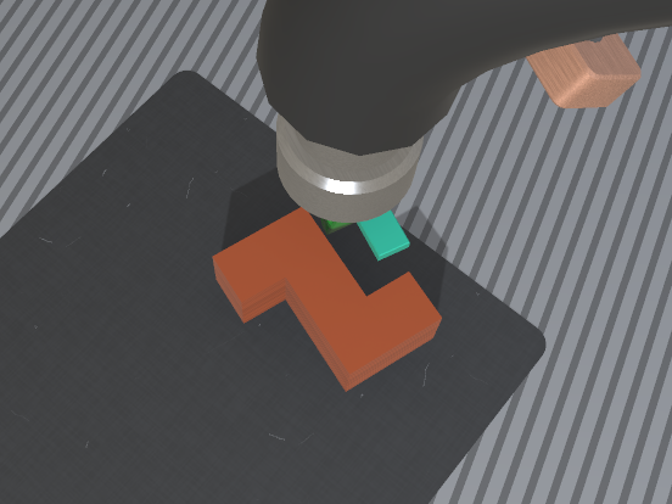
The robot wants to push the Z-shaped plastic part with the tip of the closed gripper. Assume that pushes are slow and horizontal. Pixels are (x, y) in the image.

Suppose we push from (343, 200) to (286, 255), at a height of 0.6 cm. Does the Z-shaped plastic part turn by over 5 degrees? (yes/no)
yes
